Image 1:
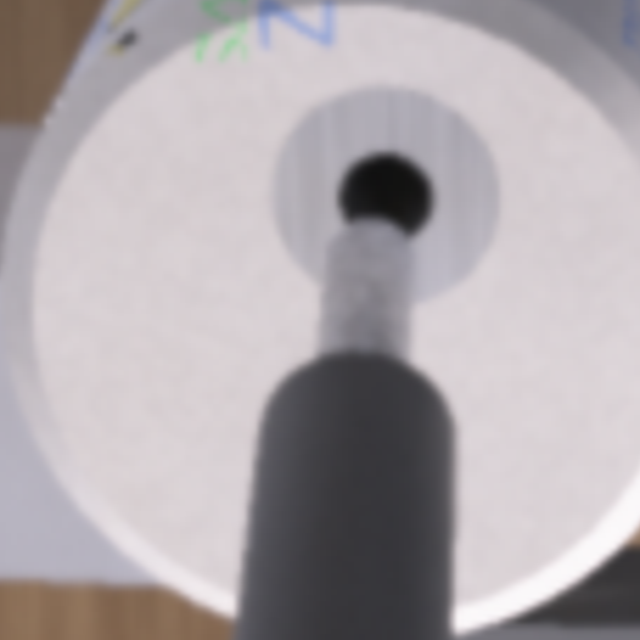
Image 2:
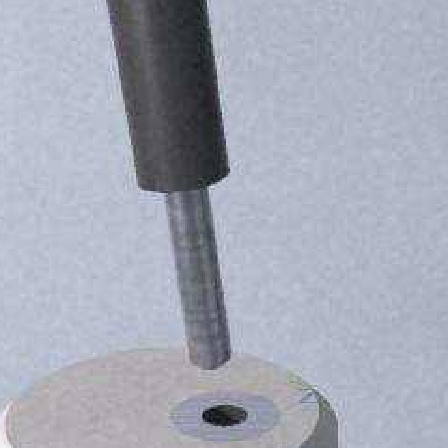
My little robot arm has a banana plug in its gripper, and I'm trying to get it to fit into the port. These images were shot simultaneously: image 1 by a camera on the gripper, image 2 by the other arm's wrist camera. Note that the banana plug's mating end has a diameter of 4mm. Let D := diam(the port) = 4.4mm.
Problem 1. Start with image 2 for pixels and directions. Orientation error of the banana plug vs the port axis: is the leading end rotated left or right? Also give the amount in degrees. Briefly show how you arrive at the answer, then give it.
Leading end at (211, 362)
30 mm back along its center line: (162, 36)
If it were straight, that would be at (198, 31)
The difference has a component of 36.7 px left
At about 12.28 px/mm, that's 36.7 / 12.28 = 3.0 mm
Its tail end leans asin(3.0 / 30) = 6° that way, so its leading end points right
=> Right, 6°
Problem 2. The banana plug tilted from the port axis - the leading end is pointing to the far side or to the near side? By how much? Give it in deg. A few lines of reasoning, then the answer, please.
If it were straight, the banana plug would be seen about 65° from end-on
It's seen about 64° from end-on
Its tail end leans 65 - 64 = 1° to the near side, so its leading end points to the far side
=> Far side, 1°
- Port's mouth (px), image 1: (386, 198)
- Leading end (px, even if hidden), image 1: (370, 257)
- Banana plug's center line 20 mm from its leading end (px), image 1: (356, 463)
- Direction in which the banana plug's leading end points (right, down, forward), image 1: [-0.01, -0.48, 0.88]
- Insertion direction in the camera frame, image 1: [0.03, -0.39, 0.92]
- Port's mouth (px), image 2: (225, 415)
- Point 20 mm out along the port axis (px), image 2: (218, 211)
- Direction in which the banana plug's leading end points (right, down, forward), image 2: [0.13, 0.88, 0.45]
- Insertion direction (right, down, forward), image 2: [0.03, 0.90, 0.43]
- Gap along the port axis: 5.3 mm
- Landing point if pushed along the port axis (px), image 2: (213, 414)
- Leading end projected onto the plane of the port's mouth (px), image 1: (378, 221)
